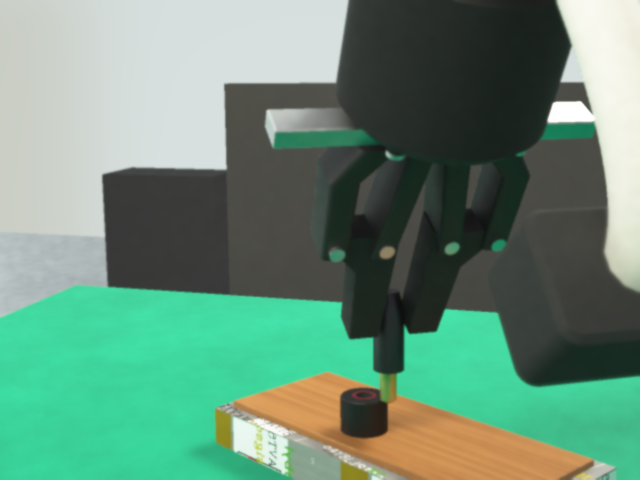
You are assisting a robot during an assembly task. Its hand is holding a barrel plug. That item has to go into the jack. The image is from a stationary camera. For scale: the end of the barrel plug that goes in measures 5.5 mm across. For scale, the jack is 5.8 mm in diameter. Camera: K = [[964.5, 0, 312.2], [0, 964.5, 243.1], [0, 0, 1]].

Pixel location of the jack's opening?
(364, 395)
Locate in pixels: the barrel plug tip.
(388, 401)
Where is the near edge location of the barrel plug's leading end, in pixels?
(388, 403)
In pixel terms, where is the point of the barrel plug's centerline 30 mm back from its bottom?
(388, 312)
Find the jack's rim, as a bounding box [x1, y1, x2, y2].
[355, 392, 372, 398]
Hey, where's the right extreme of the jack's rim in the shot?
(372, 395)
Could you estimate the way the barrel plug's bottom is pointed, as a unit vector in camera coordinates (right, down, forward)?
[0.01, 0.98, 0.19]
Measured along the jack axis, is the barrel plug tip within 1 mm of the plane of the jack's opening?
yes
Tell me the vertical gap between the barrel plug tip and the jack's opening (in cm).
0.0 cm
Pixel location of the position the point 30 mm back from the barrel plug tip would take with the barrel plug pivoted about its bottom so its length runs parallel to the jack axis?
(388, 312)
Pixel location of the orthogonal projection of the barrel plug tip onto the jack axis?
(364, 394)
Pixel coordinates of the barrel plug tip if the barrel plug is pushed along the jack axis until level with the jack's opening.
(388, 401)
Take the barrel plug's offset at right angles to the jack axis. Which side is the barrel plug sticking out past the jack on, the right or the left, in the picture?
right
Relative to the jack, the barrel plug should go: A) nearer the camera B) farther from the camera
B
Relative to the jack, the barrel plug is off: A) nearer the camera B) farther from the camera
A
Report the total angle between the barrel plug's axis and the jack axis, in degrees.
0.0 degrees
